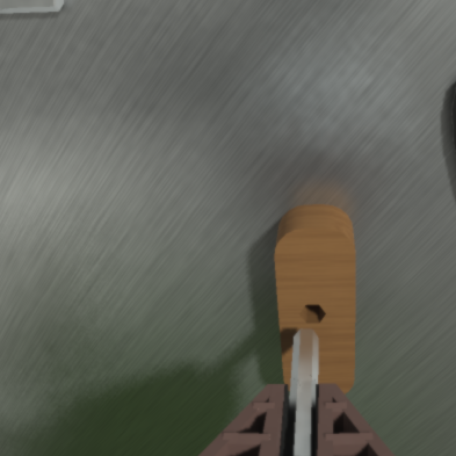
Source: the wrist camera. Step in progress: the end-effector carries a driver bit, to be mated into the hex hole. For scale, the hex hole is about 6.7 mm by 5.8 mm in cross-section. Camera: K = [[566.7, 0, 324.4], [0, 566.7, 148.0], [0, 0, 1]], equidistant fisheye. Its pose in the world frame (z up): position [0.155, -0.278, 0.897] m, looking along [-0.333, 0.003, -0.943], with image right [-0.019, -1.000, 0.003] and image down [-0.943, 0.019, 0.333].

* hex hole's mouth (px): [312, 314]
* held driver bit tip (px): [306, 336]
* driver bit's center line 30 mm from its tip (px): [302, 425]
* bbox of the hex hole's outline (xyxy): [300, 304, 325, 323]
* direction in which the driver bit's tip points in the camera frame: [0.00, -0.33, 0.94]
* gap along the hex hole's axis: 6.2 mm
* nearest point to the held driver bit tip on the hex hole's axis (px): [312, 329]
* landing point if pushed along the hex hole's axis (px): [306, 321]

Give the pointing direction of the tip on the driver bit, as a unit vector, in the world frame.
[0.00, 0.00, -1.00]

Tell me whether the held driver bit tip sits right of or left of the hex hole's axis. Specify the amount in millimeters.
left, 1.4 mm

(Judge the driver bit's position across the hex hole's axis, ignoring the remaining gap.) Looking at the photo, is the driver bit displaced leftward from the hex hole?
Yes

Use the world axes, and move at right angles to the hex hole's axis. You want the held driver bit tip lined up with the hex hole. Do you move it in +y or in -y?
-y

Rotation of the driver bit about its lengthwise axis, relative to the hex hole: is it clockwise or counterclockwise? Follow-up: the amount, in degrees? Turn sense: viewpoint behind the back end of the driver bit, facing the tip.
clockwise, 5°

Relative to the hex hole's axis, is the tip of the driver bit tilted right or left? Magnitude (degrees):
0°

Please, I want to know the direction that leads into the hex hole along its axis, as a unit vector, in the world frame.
[0.00, 0.00, -1.00]

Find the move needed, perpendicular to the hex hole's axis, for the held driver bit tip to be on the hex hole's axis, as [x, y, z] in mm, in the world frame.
[2.3, -1.6, 0.0]

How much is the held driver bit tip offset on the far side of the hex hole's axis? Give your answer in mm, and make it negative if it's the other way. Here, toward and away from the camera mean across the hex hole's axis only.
2.4

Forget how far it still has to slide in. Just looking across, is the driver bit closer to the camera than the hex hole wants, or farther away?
farther away
